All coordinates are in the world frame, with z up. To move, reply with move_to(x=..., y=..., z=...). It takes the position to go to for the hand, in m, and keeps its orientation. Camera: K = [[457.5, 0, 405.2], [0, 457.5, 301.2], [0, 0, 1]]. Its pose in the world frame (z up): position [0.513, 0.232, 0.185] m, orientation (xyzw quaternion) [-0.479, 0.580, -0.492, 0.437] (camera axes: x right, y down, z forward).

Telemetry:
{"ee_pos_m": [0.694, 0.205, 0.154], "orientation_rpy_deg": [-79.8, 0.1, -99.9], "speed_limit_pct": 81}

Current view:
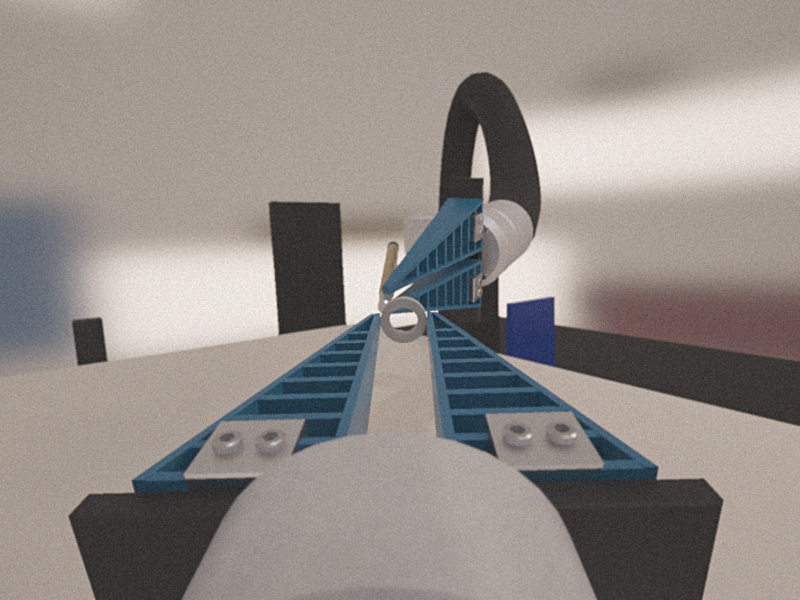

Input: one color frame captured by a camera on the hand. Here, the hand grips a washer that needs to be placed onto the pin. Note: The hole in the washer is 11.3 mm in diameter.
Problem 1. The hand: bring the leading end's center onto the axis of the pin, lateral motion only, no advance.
move_to(x=0.697, y=0.214, z=0.148)
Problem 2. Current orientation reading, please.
[-79.8, 0.1, -99.9]
